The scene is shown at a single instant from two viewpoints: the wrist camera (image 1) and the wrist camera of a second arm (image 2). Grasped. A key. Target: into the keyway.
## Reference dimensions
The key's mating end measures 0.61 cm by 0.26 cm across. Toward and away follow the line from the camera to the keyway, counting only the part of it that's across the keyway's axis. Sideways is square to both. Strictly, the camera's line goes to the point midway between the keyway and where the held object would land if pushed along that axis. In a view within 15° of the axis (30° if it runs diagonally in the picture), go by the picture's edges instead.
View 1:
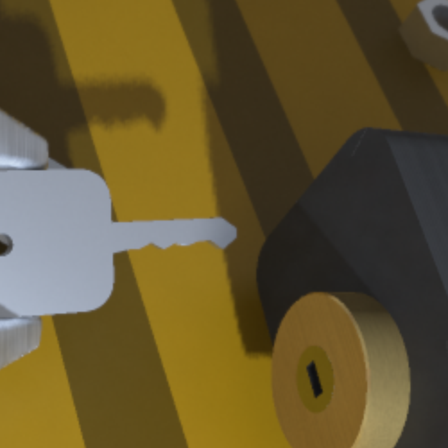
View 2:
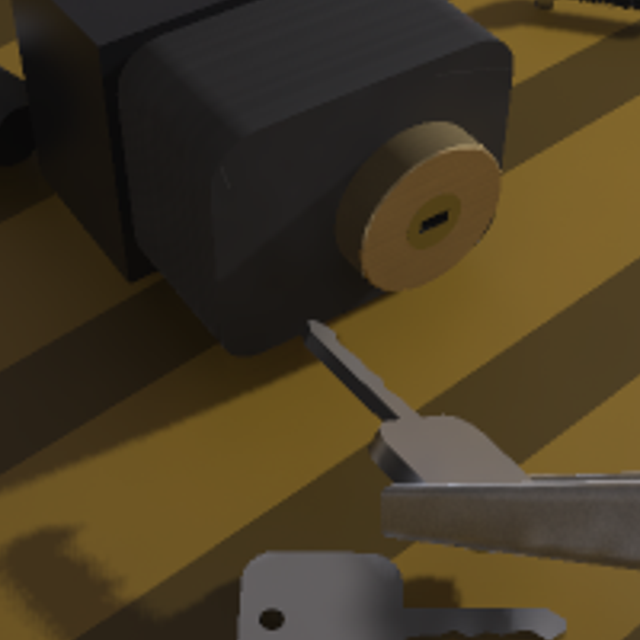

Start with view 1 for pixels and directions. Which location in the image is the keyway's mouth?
(314, 379)
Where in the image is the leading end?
(233, 232)
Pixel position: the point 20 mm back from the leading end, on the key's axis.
(137, 237)
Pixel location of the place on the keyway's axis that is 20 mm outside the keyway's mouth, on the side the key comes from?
(214, 380)
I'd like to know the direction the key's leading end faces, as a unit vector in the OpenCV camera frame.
[0.94, -0.07, 0.34]
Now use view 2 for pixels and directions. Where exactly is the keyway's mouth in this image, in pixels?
(434, 221)
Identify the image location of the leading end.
(308, 327)
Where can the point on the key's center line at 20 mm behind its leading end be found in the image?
(386, 403)
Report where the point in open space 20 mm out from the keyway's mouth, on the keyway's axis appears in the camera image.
(505, 288)
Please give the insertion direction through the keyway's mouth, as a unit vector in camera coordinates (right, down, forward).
[-0.56, -0.63, 0.54]
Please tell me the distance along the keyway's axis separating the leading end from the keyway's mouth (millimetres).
7.9
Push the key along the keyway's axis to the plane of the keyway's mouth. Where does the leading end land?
(282, 298)
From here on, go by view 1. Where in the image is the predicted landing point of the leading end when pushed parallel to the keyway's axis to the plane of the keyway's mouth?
(268, 234)
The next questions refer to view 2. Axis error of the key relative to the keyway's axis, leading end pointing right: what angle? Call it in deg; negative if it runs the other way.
-2
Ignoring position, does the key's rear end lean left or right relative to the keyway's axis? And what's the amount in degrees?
2 degrees right
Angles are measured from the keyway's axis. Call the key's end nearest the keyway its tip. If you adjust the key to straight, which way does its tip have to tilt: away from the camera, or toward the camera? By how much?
Away from the camera, 4 degrees
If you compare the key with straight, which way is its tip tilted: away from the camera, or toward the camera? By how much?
Toward the camera, 4 degrees
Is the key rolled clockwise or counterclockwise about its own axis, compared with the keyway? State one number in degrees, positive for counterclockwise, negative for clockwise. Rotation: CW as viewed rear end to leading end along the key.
-34
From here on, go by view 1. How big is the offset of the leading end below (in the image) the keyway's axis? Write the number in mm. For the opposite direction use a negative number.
-27.1
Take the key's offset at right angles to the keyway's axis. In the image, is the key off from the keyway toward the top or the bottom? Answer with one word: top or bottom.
top
